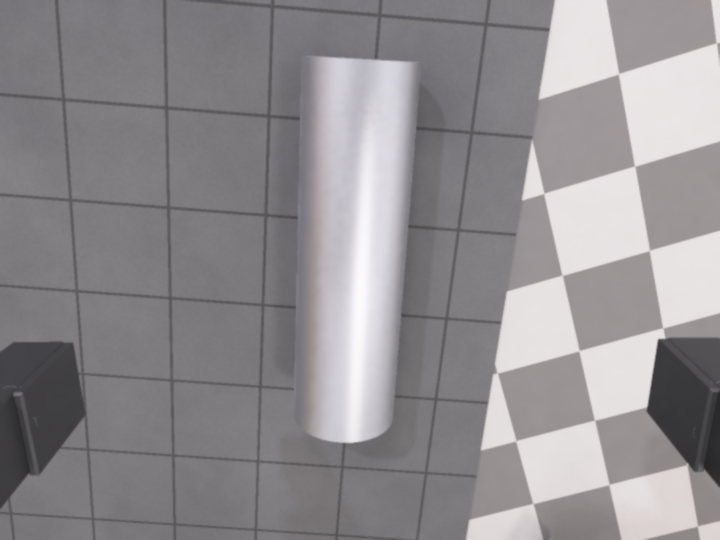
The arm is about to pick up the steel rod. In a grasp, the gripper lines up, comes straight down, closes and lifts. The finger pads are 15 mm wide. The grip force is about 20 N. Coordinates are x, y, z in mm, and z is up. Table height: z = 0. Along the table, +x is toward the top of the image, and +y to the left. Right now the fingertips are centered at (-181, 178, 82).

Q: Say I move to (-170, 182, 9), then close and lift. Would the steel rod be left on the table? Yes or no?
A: No
